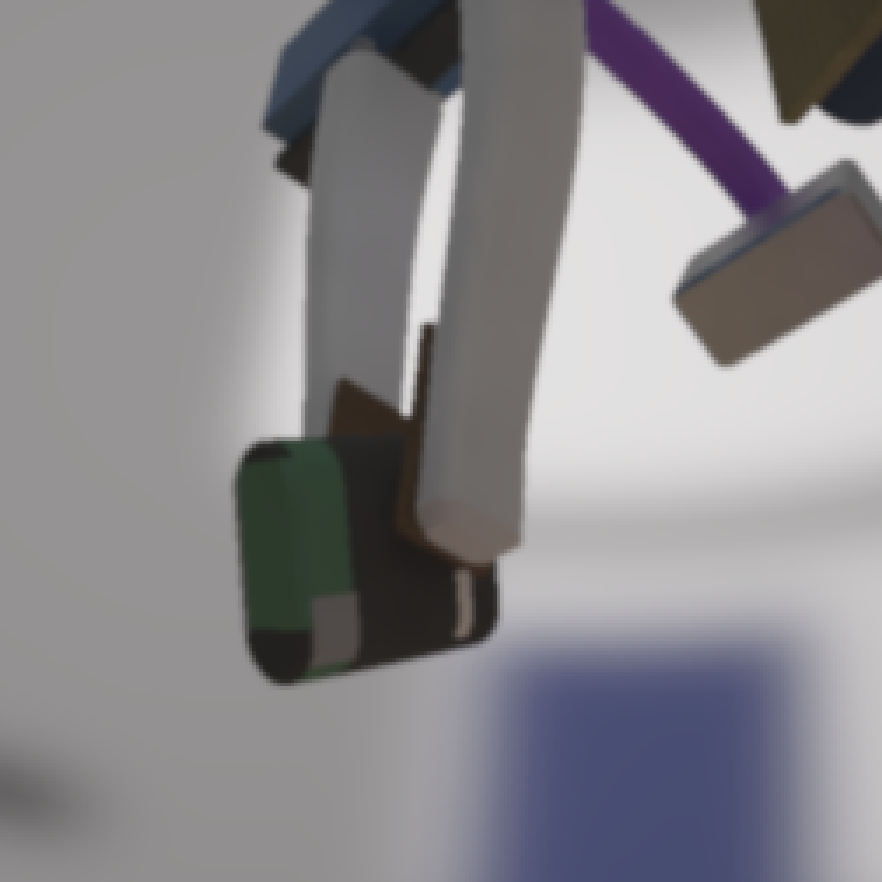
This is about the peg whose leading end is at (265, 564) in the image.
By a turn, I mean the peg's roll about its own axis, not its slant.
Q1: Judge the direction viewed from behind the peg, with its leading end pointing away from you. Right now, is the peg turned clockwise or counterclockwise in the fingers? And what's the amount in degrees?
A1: 16.7° counterclockwise

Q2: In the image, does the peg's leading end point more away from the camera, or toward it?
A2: Toward

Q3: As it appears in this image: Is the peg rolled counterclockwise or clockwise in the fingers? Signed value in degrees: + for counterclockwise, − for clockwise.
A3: -16.7
